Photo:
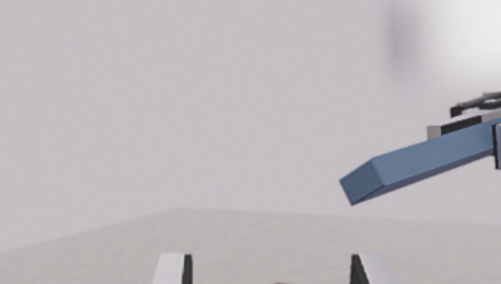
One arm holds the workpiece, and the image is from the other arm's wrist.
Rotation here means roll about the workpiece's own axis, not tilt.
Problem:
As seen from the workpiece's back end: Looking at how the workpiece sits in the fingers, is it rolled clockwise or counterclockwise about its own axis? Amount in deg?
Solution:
clockwise, 27°

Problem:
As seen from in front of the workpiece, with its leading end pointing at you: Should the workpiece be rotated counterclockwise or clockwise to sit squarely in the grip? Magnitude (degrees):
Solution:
clockwise, 27°
